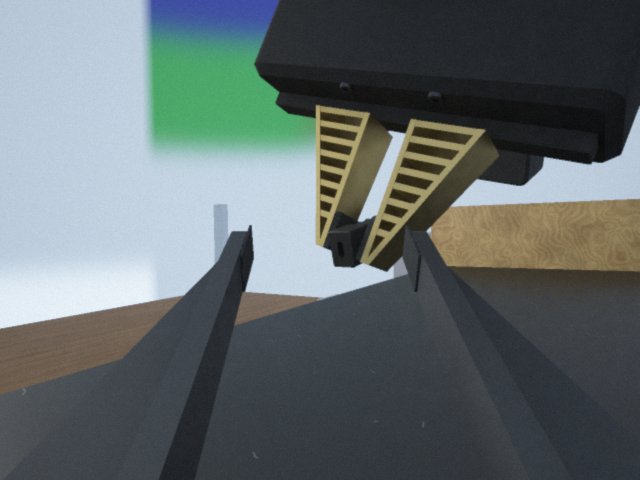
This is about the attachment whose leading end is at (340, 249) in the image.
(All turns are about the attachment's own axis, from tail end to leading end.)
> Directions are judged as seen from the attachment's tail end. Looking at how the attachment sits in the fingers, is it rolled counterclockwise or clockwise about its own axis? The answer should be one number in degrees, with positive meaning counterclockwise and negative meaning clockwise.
-17
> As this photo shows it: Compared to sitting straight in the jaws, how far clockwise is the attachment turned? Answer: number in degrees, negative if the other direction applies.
-17
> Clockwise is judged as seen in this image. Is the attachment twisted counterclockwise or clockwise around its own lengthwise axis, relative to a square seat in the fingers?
Counterclockwise
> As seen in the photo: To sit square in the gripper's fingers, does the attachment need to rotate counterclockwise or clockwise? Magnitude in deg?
Clockwise, 17 degrees
